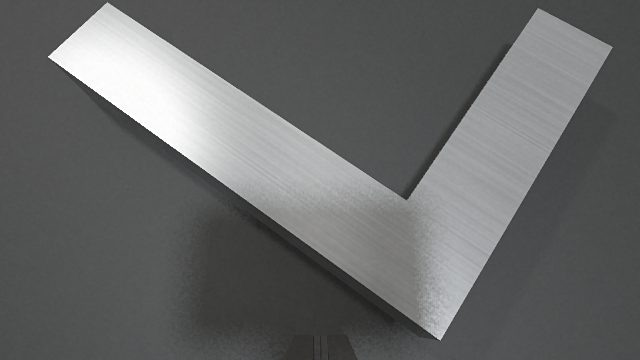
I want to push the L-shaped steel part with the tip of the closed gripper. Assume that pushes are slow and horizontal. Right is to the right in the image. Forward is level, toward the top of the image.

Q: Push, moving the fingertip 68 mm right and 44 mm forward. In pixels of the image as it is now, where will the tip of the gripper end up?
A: [568, 184]

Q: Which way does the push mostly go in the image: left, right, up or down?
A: right

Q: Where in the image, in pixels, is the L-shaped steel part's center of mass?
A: [346, 152]

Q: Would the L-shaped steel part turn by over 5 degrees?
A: Yes
